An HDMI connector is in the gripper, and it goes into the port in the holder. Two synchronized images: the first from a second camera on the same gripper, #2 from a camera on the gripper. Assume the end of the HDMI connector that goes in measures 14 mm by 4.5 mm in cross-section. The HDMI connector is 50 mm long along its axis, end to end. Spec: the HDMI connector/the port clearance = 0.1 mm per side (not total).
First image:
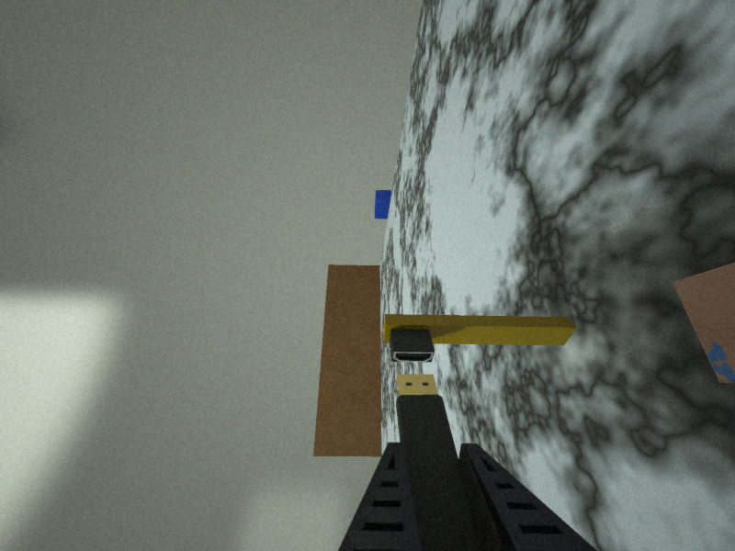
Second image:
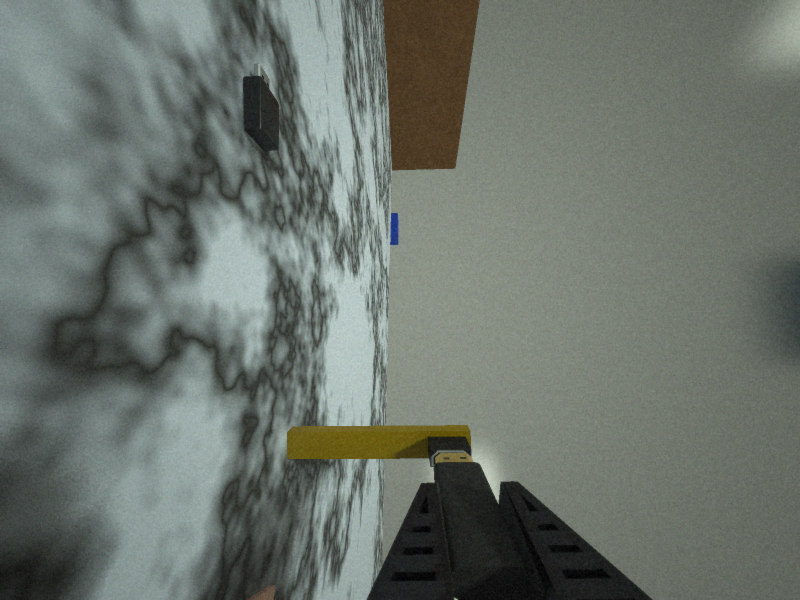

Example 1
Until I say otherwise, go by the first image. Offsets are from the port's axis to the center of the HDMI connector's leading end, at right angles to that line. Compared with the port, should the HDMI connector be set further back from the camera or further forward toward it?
Further forward
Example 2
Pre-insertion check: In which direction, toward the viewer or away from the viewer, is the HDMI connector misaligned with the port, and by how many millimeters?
Away from the viewer, 3.4 mm
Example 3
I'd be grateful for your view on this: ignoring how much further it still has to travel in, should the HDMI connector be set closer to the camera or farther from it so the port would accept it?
closer
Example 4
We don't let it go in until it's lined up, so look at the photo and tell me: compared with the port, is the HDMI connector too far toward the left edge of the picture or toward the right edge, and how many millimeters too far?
Toward the left edge, 0.7 mm
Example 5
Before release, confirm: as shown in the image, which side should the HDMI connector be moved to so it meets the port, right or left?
Right
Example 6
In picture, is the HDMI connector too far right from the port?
No
